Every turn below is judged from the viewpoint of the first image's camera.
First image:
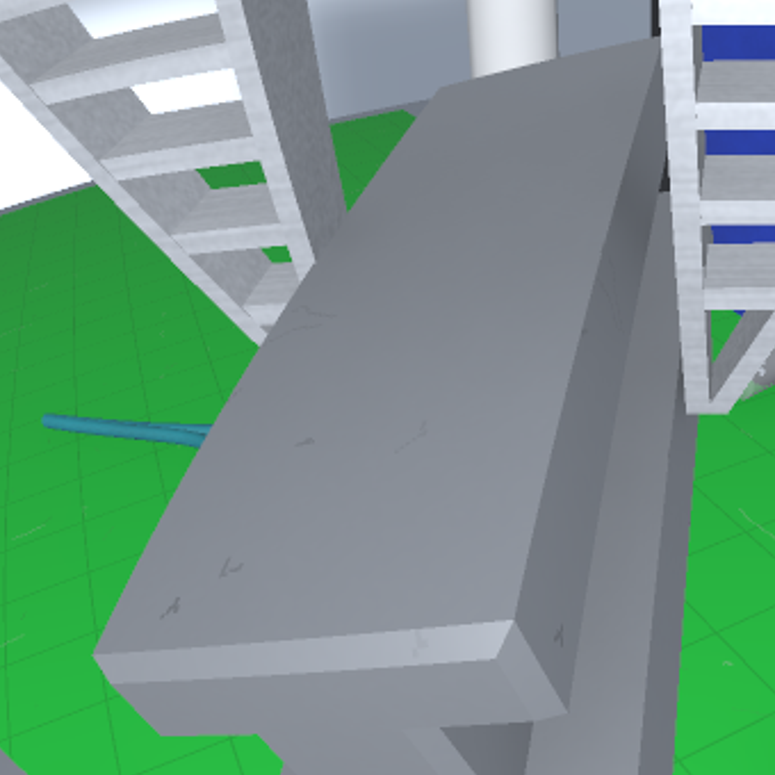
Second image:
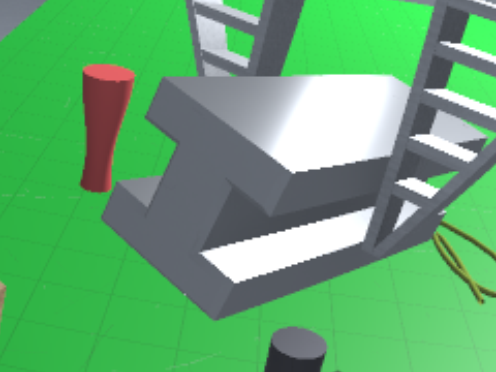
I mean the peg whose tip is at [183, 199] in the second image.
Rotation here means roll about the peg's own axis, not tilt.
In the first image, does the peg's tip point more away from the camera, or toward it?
away
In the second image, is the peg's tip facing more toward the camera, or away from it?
toward
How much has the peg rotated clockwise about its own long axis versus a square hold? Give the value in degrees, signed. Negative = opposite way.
-10
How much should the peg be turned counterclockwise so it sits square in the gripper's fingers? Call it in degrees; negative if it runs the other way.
-10
